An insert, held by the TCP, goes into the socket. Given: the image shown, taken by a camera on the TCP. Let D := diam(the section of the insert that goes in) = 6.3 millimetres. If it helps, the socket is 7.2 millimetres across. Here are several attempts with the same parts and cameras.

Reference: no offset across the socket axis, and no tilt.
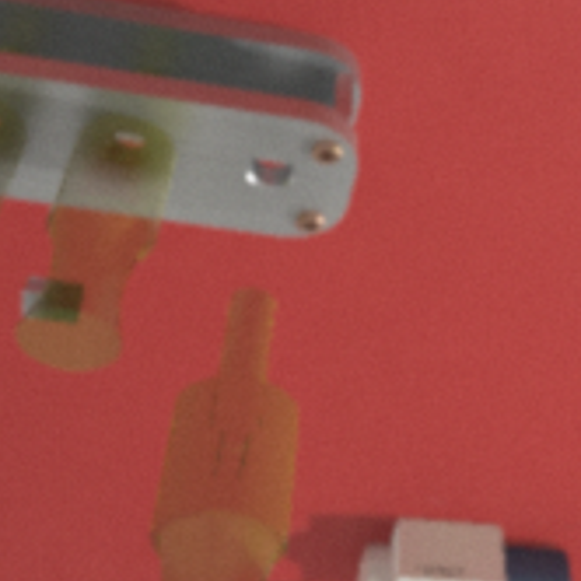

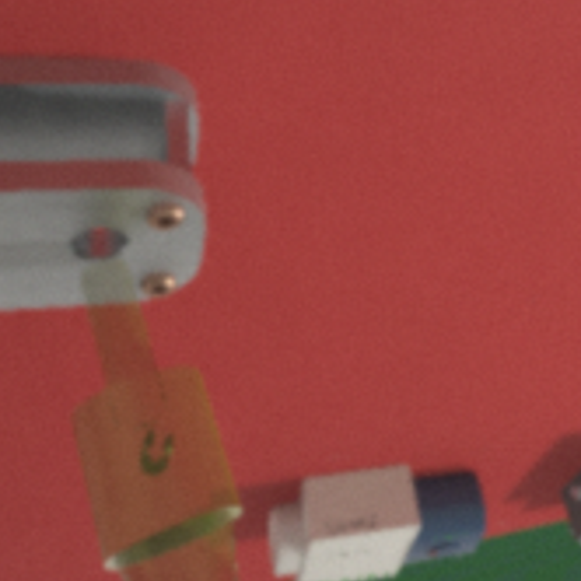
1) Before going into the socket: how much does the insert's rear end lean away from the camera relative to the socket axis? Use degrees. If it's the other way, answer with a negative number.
7

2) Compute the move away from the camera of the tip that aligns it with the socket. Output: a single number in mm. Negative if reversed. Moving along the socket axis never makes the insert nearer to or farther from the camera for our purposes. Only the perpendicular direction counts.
-2.1

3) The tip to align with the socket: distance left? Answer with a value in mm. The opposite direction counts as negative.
0.5
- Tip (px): (103, 270)
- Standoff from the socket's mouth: 2.7 mm

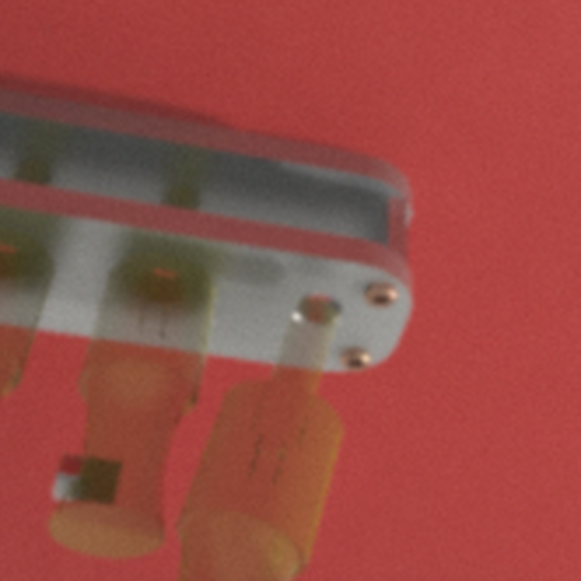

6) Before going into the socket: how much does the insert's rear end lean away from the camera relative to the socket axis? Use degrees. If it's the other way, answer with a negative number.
-1

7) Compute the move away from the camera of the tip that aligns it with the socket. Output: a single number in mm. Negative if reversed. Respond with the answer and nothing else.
6.4
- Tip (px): (316, 309)
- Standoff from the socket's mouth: 4.3 mm

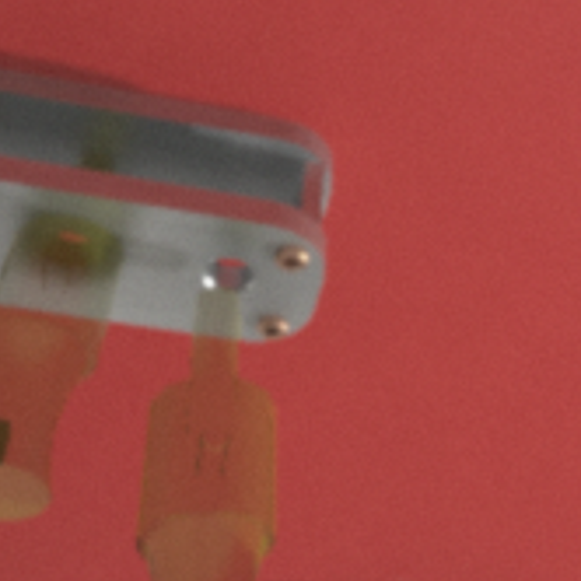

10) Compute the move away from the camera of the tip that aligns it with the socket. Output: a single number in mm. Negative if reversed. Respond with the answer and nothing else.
1.0

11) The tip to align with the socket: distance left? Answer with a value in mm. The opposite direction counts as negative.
-1.1
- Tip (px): (217, 300)
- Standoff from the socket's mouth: 5.2 mm

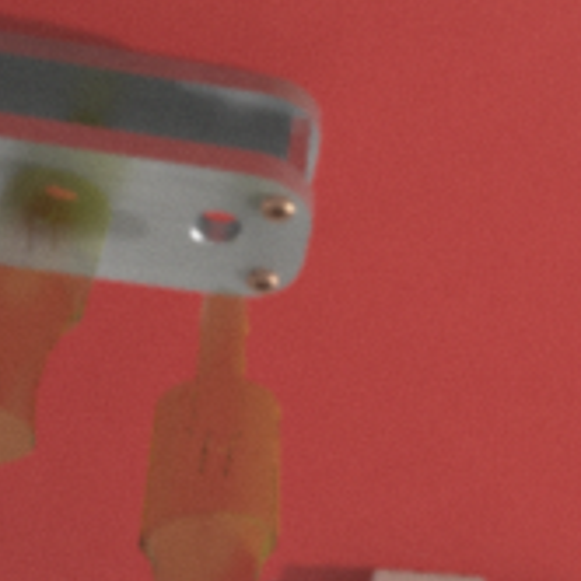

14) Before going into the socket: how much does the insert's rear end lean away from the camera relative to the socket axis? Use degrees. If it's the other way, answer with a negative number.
-1

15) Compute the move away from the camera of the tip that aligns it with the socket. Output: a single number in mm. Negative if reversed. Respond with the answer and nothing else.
-3.7

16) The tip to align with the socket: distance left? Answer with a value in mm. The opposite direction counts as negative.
3.0
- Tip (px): (225, 302)
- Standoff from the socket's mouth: 9.8 mm

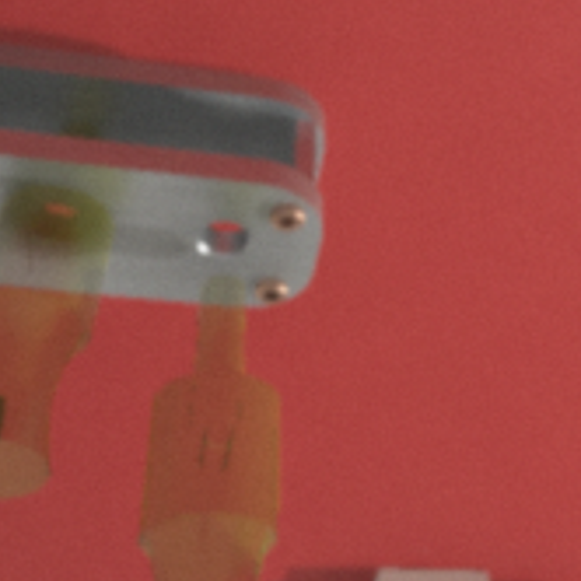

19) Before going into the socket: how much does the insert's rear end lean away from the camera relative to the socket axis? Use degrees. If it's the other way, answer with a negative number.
4

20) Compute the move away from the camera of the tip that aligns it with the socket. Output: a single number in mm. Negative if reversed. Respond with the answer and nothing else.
-3.2

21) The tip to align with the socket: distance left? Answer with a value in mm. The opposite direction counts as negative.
0.6
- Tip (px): (223, 286)
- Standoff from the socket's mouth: 5.5 mm

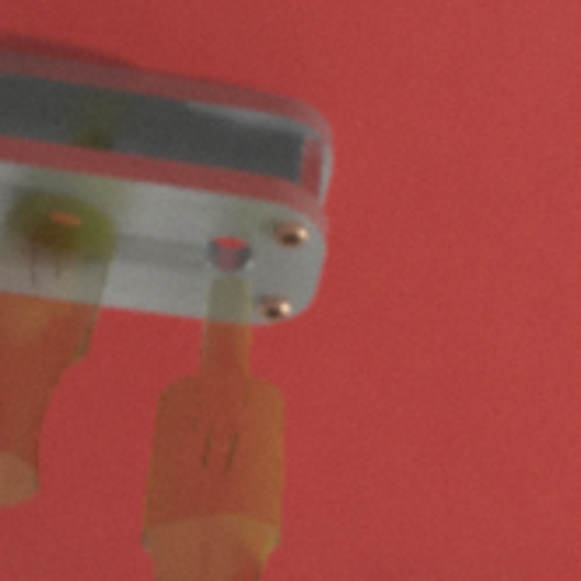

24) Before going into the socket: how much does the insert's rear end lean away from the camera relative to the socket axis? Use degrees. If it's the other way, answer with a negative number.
4

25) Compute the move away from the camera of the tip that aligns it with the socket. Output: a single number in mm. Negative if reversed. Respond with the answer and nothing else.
-2.2

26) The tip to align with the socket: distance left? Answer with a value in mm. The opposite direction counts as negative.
1.2
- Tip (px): (230, 287)
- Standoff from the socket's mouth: 3.7 mm

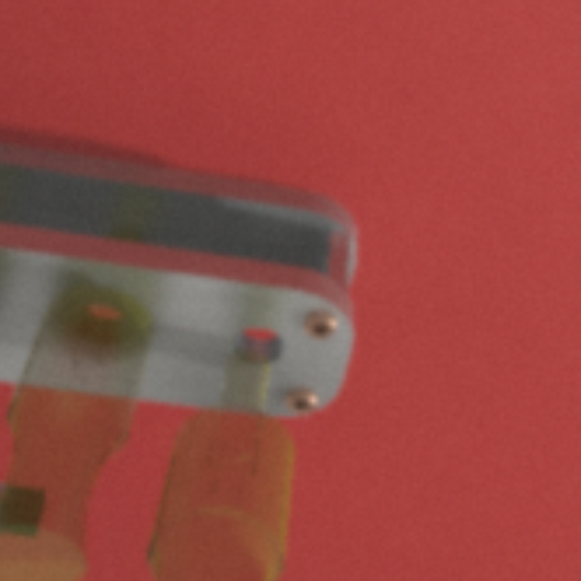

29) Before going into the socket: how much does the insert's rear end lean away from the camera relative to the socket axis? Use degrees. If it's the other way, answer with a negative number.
-11

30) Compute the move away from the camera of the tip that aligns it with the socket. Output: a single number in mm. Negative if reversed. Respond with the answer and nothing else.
-3.0

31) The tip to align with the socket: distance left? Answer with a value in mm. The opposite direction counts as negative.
-1.1
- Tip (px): (248, 366)
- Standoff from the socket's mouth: 1.3 mm
